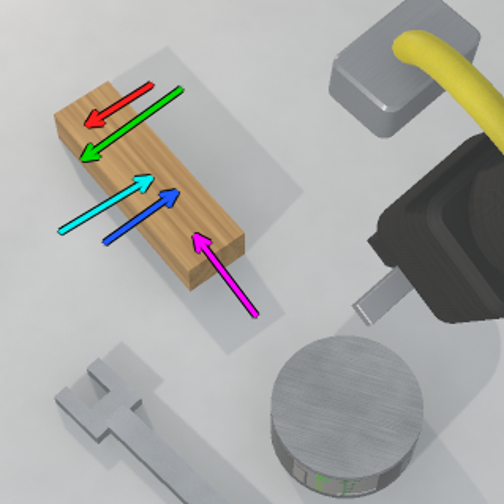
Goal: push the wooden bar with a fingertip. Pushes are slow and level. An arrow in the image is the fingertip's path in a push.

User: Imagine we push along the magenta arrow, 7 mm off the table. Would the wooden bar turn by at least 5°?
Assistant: No
